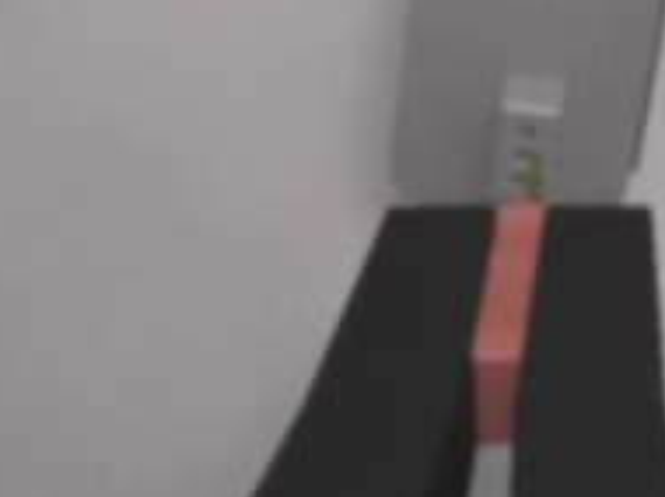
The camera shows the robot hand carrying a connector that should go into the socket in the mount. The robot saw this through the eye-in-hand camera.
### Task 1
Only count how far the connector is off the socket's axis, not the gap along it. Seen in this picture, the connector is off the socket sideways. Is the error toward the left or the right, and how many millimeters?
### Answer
Toward the right, 1.5 mm

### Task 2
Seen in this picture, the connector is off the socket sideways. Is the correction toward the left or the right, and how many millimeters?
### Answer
Toward the left, 1.5 mm

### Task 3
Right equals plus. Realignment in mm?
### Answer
-1.5 mm

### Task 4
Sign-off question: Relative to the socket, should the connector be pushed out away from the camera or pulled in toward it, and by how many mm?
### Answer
Out away from the camera, 3.0 mm

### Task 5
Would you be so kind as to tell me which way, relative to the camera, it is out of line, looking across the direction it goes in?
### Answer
Toward the camera

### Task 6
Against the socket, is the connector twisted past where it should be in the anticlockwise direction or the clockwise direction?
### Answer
anticlockwise
